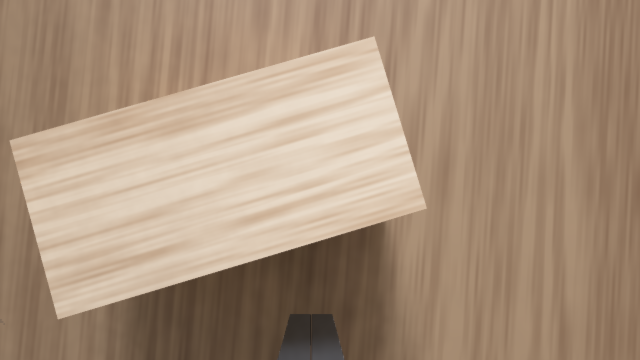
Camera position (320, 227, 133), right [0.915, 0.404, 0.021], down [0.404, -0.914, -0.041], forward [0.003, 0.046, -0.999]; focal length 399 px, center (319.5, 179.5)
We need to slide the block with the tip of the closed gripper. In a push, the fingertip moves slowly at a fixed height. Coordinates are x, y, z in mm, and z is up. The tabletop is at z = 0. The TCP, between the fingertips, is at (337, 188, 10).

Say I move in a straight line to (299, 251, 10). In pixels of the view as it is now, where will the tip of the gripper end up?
(283, 97)

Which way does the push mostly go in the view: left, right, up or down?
up

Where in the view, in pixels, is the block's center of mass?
(240, 179)

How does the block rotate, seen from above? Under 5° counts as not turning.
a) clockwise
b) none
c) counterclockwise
c

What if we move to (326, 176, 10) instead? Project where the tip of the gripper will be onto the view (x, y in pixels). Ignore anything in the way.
(261, 355)

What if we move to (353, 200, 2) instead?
(371, 313)
